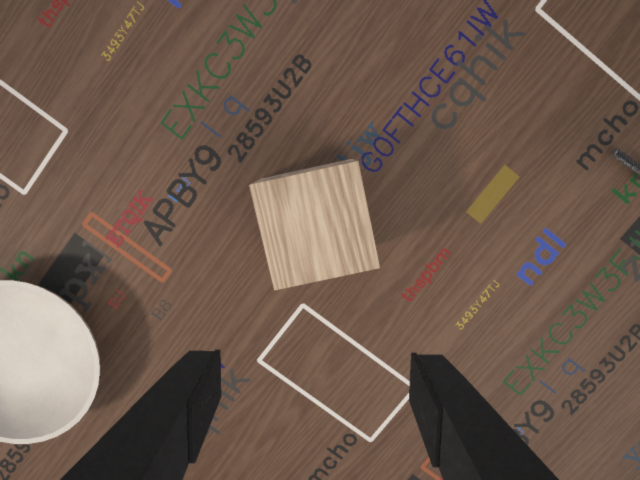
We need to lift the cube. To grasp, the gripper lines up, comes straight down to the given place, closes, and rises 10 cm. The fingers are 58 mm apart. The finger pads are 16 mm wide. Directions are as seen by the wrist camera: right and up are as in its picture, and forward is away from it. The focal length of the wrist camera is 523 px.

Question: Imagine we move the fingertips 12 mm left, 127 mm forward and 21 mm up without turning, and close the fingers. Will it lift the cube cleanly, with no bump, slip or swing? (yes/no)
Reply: no

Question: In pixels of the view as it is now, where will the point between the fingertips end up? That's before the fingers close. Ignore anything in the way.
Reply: [296, 277]

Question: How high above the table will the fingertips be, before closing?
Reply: 23 mm
